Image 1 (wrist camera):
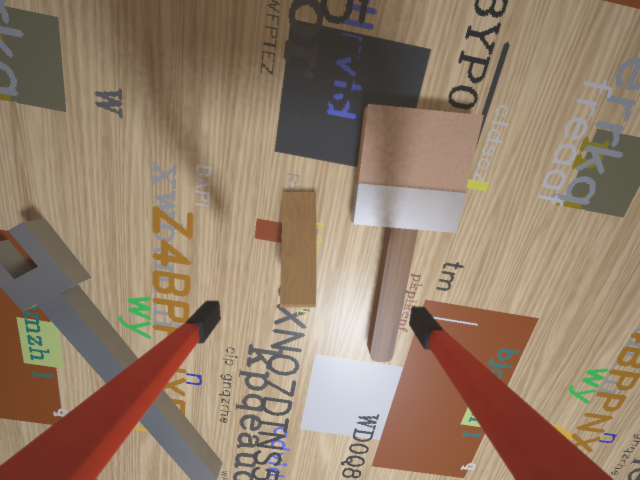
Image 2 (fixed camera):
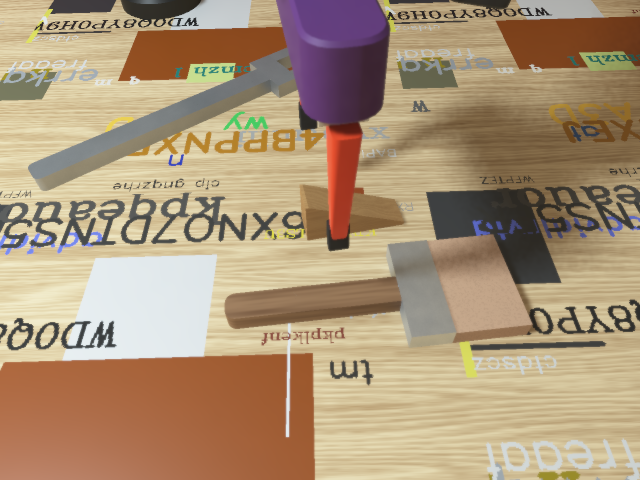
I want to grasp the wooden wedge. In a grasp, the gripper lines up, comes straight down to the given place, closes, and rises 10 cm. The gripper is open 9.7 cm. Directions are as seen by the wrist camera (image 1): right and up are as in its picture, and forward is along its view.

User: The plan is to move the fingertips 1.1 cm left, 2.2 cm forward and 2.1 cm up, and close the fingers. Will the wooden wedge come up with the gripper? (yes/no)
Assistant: no

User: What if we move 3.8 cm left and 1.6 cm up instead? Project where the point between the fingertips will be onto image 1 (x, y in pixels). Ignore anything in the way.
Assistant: (241, 280)
